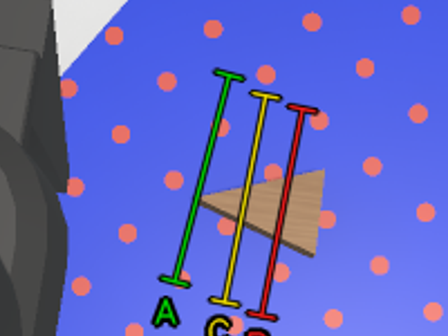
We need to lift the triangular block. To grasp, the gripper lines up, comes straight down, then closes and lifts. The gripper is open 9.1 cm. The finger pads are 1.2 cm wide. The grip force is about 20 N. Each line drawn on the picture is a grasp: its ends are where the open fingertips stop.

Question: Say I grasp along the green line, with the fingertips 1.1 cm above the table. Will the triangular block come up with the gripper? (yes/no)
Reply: yes
